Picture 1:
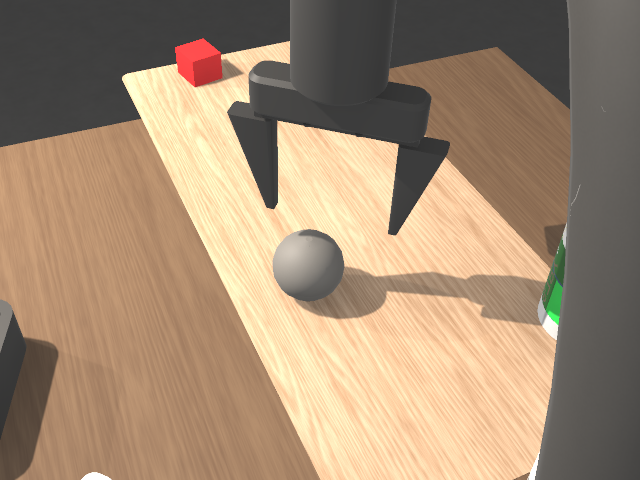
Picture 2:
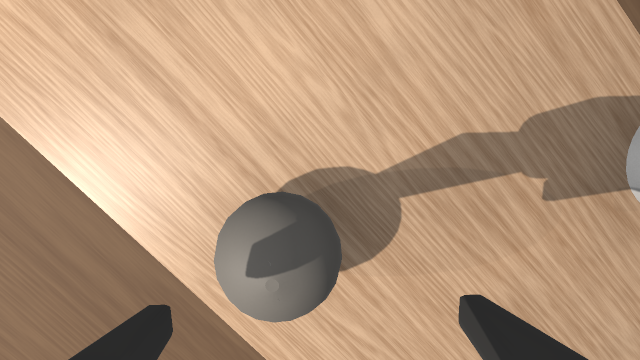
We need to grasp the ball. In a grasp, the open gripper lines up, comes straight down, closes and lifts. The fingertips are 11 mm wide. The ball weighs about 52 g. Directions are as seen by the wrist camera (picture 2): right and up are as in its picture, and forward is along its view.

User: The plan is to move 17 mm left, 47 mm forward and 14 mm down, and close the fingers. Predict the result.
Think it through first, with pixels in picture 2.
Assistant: Open fingertips: (180, 304) and (374, 298)
Their height above the table: 33 mm
Way in: clear.
The fingers overlap it by 17 mm from their tips.
They meet a corner or a slope.
That's too steep for friction to hold.
Answer: It slips out of the fingers as they lift.

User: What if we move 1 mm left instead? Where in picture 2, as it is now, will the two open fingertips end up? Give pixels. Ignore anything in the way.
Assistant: (168, 319) and (455, 309)

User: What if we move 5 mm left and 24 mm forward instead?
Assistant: (187, 291) and (419, 284)

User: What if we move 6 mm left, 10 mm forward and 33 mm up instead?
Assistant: (168, 201) and (429, 194)
